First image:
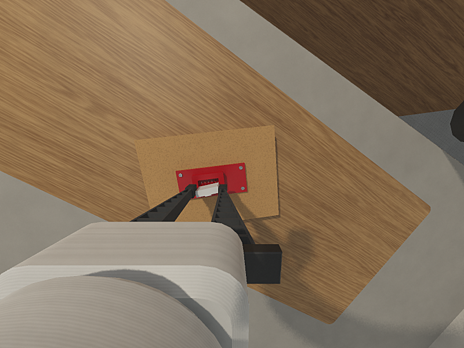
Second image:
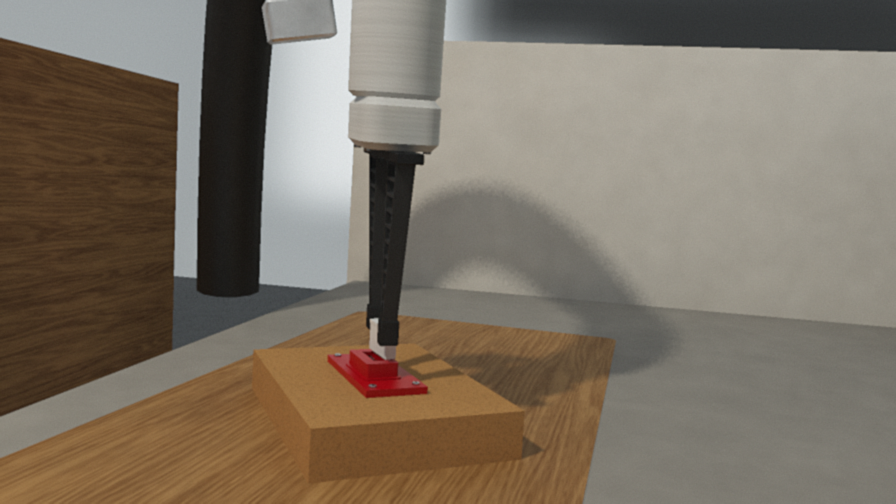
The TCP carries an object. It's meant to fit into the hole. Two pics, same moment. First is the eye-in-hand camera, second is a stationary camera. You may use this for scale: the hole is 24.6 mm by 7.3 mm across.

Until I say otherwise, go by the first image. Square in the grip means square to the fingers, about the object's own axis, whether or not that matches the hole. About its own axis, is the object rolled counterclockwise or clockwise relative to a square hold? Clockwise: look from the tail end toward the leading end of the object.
Counterclockwise
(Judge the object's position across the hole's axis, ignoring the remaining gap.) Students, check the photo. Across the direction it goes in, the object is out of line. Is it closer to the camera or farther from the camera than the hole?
Farther
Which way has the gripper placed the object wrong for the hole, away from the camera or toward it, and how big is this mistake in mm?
Away from the camera, 5.3 mm.
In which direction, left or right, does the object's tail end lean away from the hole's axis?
Left
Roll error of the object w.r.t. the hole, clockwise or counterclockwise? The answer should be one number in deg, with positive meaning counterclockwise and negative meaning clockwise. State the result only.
+7
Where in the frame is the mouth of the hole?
[208, 182]
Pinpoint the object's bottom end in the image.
[209, 187]
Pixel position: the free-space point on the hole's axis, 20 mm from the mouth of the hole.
[207, 187]
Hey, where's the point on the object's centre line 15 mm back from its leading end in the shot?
[207, 190]
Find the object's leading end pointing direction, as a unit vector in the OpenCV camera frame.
[0.00, -0.19, 0.98]
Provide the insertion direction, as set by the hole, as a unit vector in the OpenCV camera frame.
[-0.08, -0.21, 0.97]
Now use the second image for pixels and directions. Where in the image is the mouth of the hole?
[373, 356]
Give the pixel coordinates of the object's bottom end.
[382, 353]
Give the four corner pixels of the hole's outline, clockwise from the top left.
[361, 351], [372, 351], [385, 360], [374, 361]
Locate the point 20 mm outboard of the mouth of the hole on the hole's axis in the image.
[375, 324]
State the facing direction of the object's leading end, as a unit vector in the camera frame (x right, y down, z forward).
[-0.07, 0.98, 0.18]
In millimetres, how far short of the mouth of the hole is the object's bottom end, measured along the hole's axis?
1.1 mm
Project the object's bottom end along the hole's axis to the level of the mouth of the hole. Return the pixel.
[382, 355]
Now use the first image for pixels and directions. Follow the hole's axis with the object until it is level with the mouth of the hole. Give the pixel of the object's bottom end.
[209, 186]
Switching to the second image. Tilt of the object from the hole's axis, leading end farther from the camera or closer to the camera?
Farther
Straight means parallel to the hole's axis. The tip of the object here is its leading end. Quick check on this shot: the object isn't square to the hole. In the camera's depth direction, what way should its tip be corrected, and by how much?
Toward the camera, 5°
